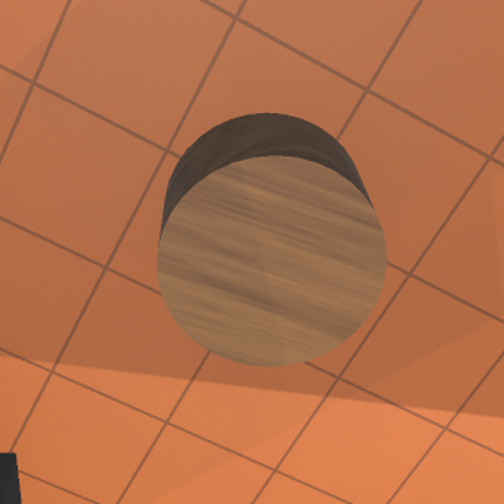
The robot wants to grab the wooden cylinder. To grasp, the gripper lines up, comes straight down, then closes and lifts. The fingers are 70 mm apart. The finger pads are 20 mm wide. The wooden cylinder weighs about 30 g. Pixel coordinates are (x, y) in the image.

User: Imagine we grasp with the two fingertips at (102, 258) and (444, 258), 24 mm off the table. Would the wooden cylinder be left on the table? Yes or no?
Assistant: No
